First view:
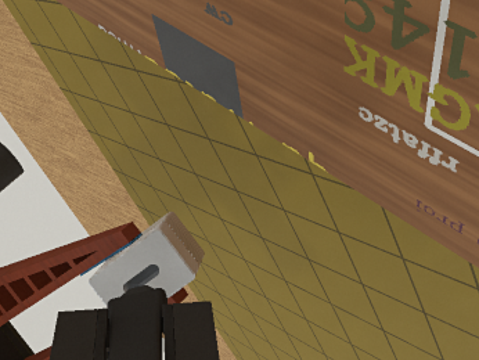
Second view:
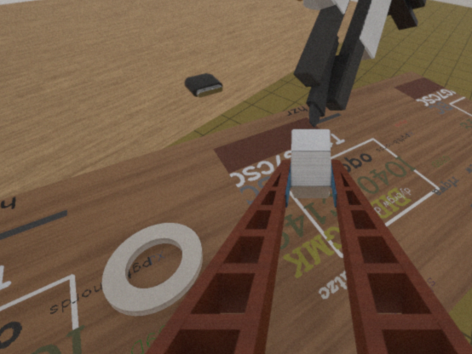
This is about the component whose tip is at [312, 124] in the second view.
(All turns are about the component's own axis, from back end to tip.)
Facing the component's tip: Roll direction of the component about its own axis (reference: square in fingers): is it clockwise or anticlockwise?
Clockwise
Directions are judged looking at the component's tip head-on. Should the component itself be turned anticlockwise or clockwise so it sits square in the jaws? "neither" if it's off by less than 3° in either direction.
Anticlockwise
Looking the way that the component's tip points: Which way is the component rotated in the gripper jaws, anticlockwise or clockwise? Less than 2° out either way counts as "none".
Anticlockwise
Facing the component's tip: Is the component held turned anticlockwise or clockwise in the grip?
Clockwise
